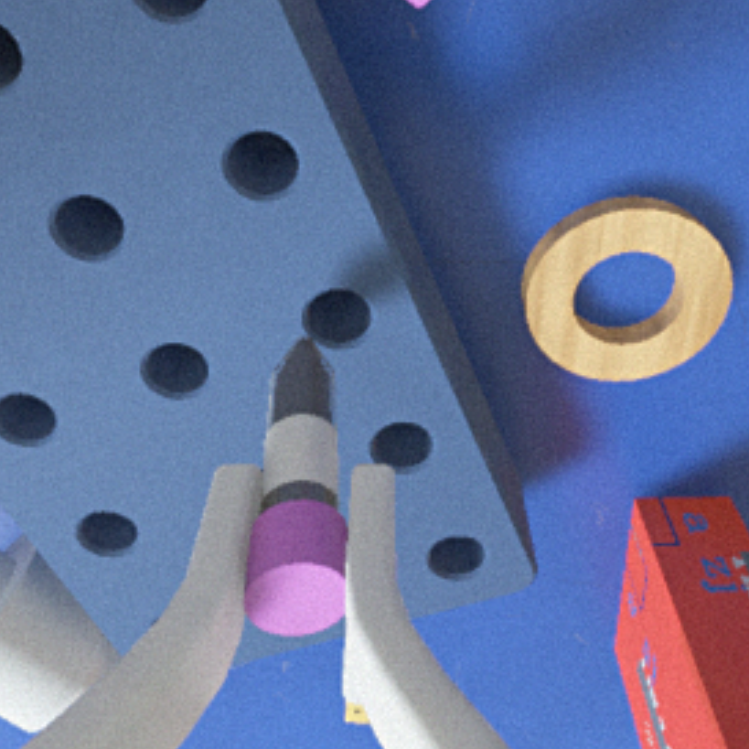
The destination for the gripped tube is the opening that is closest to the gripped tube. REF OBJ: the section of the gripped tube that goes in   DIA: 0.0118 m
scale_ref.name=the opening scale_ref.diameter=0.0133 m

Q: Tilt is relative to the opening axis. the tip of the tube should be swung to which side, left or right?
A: right
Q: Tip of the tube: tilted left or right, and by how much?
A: Left by 5.7°
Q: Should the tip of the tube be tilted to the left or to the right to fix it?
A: The tip should be tilted to the right.
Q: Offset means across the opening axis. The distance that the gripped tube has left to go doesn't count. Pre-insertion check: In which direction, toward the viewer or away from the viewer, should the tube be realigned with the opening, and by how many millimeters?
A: Toward the viewer, 2.3 mm
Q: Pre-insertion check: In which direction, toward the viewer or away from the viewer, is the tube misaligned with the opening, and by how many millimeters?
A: Away from the viewer, 2.3 mm
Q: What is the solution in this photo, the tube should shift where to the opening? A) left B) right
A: B
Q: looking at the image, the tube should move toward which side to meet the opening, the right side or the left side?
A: the right side
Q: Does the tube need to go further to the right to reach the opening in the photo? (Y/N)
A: Y
